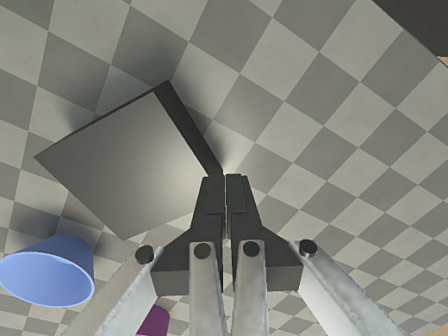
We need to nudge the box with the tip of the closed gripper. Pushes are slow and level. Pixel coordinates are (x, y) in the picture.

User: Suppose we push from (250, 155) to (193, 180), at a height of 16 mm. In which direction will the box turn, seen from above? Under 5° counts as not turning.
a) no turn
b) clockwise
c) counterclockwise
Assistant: b
